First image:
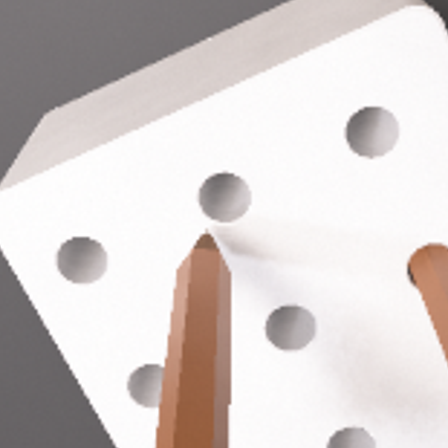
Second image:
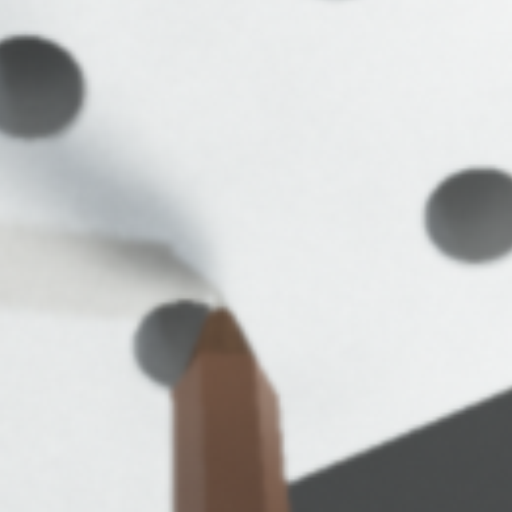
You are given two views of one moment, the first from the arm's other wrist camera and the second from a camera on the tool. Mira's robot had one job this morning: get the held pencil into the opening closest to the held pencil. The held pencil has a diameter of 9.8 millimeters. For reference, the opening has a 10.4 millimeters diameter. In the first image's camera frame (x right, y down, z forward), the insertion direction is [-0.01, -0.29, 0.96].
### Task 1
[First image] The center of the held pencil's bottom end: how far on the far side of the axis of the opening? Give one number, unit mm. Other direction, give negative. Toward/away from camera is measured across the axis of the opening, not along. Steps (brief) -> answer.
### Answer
The first image: leading end at x=206, y=231, opening at x=224, y=198
The second image: leading end at x=220, y=297, opening at x=185, y=348
Let g be the gap along the axis, d the offset away from the first image's camera, and s the offset to the right in the first image
s ≈ -3.2 mm
In the first image it looks 6.3 mm out along the axis: 0.36 g + 0.93 d + 0.02 s = 6.3
In the second image it looks -4.7 mm out along the axis: 0.53 g - 0.85 d - 0.02 s = -4.7
Solving: g = 1.2 mm, d = 6.4 mm
Final answer: 6.4

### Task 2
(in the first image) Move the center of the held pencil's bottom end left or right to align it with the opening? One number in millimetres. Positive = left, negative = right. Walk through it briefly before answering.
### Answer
Leading end at x=206, y=231, opening at x=224, y=198
Gap along the axis ≈ 1.2 mm
Pushed straight in, it lands at x=206, y=228
Its miss has a component of 16.8 px left
Scale that way ≈ 5.18 px/mm
Offset = 16.8 / 5.18 = 3.2 mm
Final answer: -3.2

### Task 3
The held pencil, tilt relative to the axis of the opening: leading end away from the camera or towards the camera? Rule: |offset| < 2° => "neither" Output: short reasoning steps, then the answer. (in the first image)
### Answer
If it were straight, the held pencil would be seen about 23° from end-on
It's seen about 24° from end-on
Its rear end leans 24 - 23 = 1° away from the camera, so its leading end points towards the camera
Final answer: neither

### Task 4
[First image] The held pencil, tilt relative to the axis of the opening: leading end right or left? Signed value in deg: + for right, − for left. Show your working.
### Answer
Leading end at x=206, y=231
50 mm back along its center line: x=197, y=370
If it were straight, that would be at x=198, y=364
The difference has a component of 0.5 px left
At about 6.86 px/mm, that's 0.5 / 6.86 = 0.1 mm
Its rear end leans asin(0.1 / 50) = 0° that way
Final answer: 0
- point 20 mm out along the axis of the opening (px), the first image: x=224, y=239
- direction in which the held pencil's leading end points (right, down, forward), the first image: [-0.01, -0.31, 0.95]
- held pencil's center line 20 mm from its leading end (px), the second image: x=225, y=410
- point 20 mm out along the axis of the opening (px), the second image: x=188, y=466
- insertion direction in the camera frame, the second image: [-0.04, -0.58, 0.82]
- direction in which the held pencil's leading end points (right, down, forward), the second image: [-0.04, -0.56, 0.83]
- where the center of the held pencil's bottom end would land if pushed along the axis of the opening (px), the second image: x=219, y=291

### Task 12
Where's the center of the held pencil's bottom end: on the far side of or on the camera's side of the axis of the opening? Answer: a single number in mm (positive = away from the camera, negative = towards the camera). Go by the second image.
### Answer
-6.3
